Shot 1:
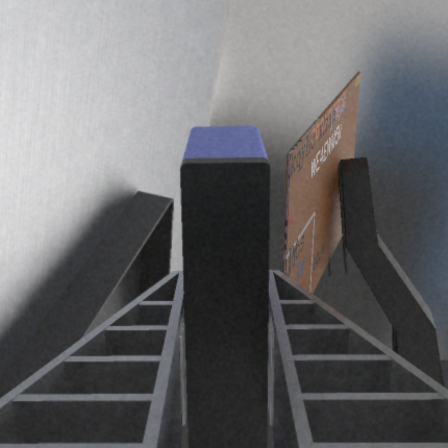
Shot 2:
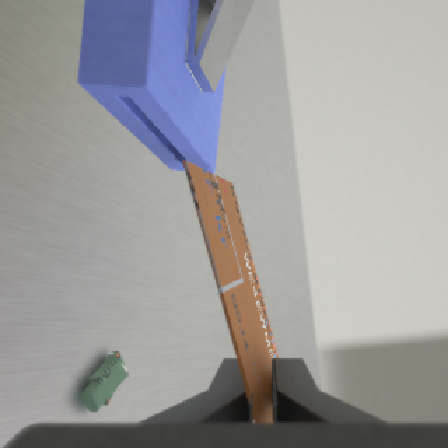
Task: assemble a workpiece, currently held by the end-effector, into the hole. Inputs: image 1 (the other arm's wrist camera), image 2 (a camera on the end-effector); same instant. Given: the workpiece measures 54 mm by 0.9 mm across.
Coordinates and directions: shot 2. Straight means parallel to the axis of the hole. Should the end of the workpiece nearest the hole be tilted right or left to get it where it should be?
right
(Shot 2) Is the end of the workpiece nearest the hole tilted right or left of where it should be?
left
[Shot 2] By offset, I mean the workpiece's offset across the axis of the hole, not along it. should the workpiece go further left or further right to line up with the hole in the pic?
further left
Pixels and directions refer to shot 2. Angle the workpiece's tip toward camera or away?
away
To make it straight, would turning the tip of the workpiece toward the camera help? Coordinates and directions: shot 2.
No
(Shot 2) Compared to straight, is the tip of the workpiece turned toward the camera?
Yes
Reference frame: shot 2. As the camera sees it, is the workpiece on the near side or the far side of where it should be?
the near side
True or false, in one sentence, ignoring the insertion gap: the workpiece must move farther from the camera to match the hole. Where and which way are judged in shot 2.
True, it must move farther from the camera.
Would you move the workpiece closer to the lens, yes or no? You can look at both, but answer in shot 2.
No
